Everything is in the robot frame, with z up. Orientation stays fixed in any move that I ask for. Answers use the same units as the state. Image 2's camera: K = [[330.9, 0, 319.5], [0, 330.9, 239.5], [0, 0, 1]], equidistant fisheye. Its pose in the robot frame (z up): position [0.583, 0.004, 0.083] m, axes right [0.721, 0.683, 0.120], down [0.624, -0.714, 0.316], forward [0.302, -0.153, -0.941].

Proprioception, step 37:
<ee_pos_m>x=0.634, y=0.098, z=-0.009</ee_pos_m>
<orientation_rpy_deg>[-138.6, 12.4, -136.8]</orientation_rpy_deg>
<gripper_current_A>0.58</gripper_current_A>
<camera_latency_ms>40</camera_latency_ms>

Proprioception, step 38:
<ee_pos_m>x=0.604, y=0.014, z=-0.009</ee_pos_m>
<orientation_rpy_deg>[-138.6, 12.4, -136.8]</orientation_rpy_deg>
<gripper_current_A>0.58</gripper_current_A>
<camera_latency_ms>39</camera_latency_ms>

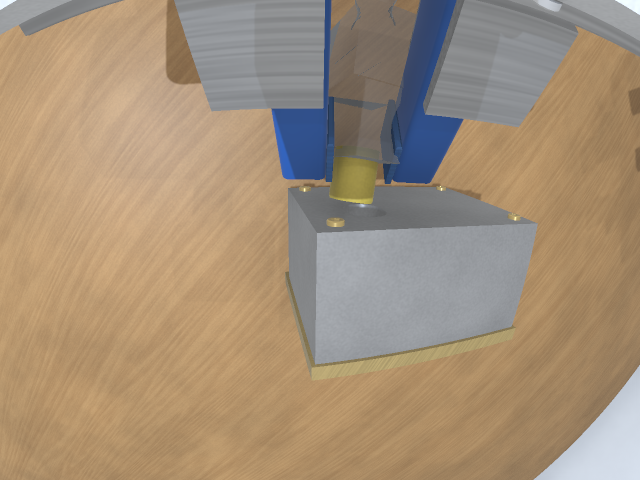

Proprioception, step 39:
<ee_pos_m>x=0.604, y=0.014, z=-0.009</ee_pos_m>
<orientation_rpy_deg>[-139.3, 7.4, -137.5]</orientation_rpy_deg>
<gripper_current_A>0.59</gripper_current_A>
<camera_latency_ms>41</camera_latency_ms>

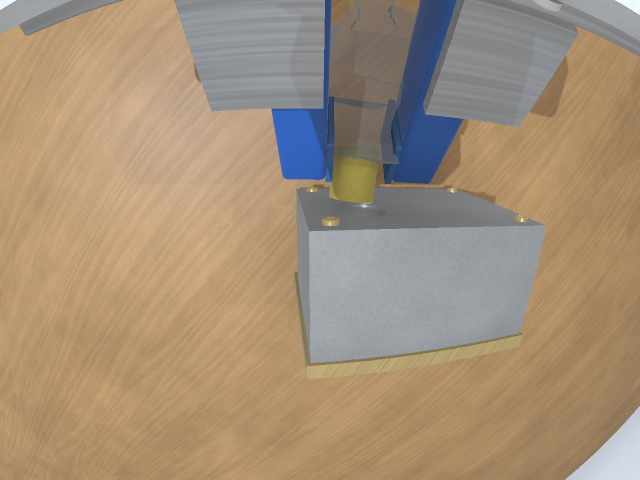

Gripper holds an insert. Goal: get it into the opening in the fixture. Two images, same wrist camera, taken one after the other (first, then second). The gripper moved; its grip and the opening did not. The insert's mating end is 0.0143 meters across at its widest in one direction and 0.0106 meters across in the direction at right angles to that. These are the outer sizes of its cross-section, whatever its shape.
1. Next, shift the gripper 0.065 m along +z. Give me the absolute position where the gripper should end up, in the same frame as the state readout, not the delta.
x=0.604, y=0.014, z=0.056
